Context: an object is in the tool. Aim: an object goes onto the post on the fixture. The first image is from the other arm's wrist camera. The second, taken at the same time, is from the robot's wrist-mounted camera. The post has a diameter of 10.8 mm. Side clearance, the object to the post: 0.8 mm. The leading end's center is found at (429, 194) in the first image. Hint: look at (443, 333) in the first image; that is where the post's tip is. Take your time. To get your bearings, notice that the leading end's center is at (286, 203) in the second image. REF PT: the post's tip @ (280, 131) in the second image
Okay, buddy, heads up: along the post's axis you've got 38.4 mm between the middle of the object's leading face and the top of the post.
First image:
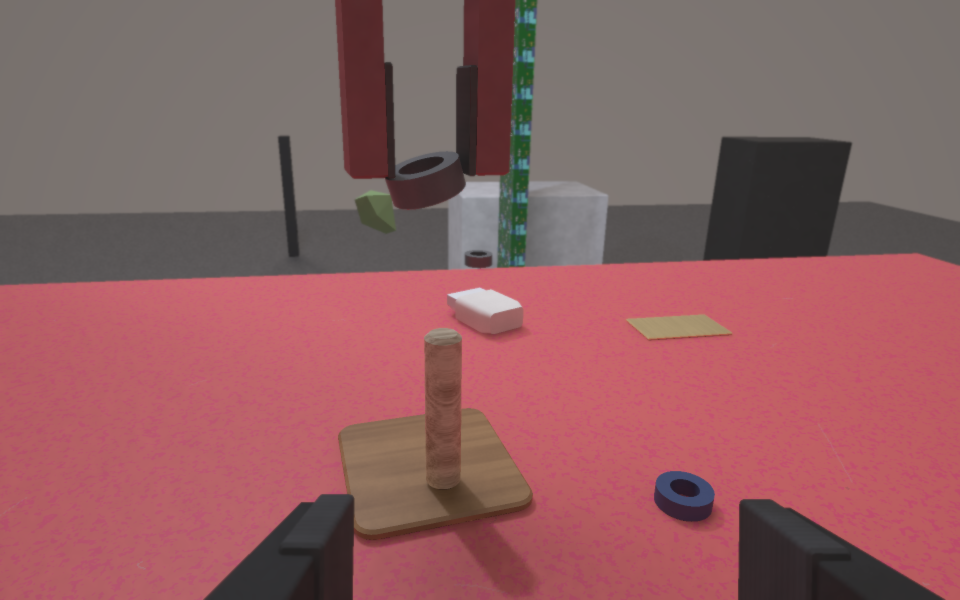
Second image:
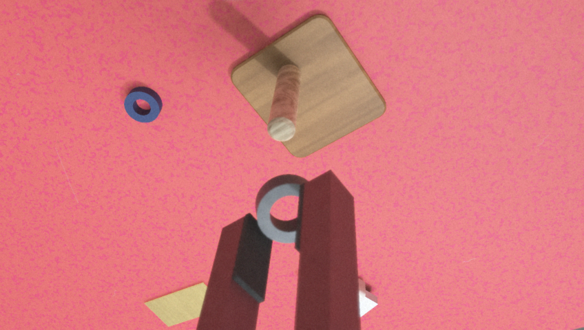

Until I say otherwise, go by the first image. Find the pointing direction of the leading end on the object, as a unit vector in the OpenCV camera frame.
[0.24, 0.84, 0.48]
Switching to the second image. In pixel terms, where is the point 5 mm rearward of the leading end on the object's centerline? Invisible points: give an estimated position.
(288, 209)
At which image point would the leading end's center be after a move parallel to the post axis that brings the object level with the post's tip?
(294, 138)
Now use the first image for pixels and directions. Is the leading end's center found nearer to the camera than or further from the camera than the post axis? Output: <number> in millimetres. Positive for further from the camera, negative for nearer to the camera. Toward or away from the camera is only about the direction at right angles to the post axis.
4.7
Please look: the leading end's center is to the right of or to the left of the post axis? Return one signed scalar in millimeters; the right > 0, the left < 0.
-3.5
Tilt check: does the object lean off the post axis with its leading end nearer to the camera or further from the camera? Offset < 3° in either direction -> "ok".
further
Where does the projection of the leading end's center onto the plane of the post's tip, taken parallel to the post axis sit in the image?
(430, 327)
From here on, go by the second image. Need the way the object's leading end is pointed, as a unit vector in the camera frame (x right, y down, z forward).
[-0.13, -0.36, 0.92]
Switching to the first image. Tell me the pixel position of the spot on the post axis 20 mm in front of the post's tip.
(443, 265)
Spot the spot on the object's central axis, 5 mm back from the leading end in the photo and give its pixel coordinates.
(424, 176)
